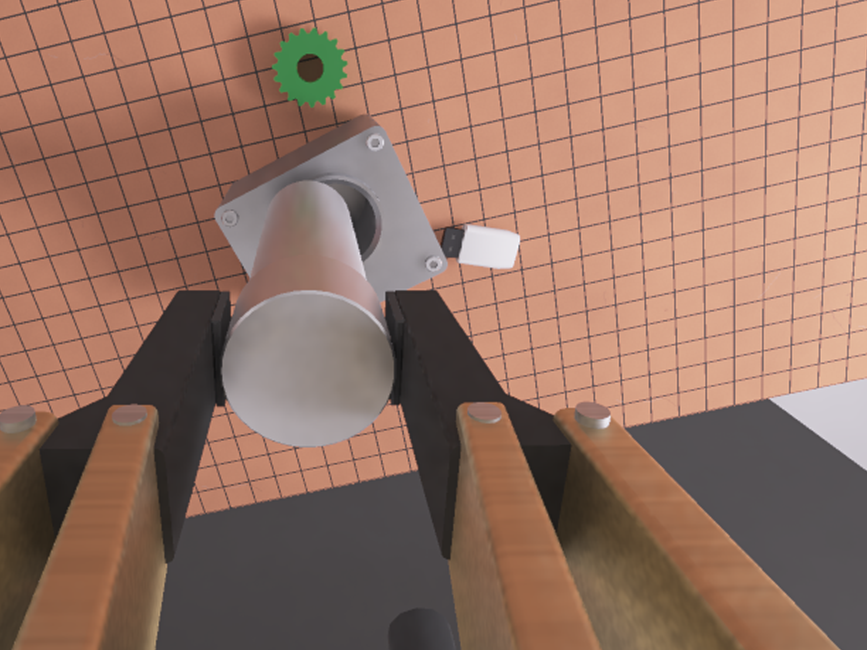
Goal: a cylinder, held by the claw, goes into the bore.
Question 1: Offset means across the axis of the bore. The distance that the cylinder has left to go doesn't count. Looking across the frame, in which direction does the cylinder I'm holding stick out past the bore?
To the left.

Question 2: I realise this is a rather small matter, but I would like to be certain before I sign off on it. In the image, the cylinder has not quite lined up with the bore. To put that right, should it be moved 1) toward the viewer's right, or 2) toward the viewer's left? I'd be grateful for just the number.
1

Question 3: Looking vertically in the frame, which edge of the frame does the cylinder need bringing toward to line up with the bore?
The bottom edge

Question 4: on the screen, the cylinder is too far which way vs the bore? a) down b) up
b
